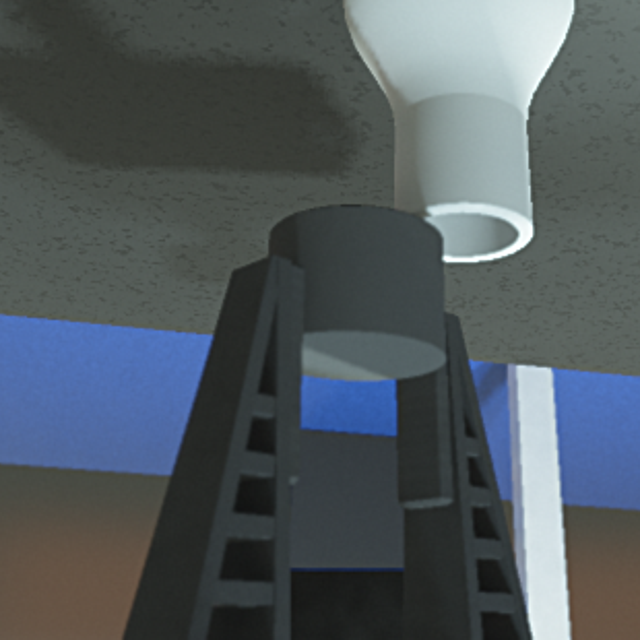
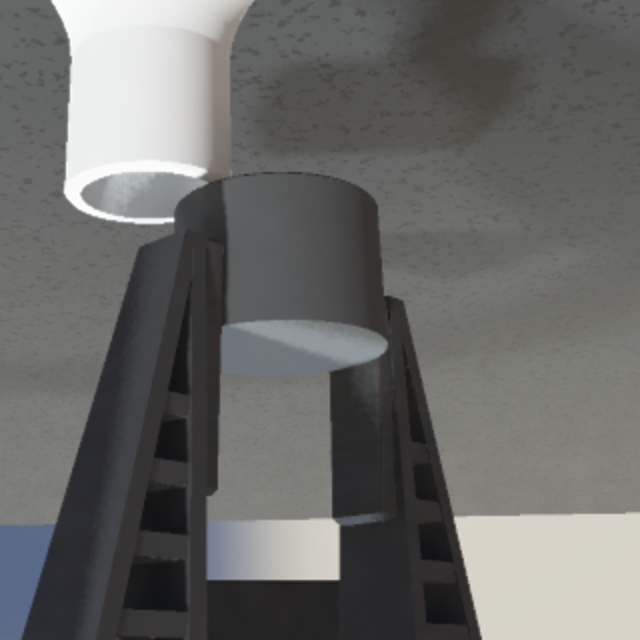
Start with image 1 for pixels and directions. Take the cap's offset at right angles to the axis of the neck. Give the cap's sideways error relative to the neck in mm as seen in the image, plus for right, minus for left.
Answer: -13 mm
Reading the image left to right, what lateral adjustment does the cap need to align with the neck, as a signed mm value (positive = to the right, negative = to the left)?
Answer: +13 mm
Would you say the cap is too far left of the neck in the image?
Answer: Yes
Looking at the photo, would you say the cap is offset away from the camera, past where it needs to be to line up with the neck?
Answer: No
